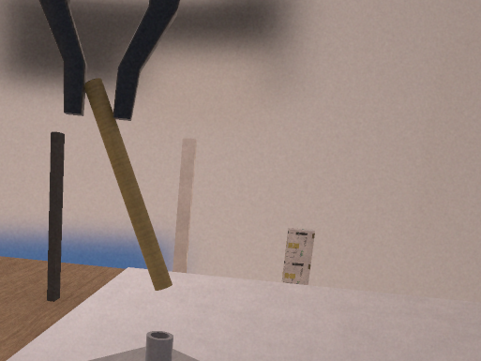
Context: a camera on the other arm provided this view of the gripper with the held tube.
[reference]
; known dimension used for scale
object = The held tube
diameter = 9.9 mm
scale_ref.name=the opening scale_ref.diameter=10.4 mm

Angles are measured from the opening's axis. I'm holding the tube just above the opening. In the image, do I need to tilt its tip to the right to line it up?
No

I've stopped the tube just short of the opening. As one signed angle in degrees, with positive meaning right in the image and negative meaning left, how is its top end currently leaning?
-22.7°
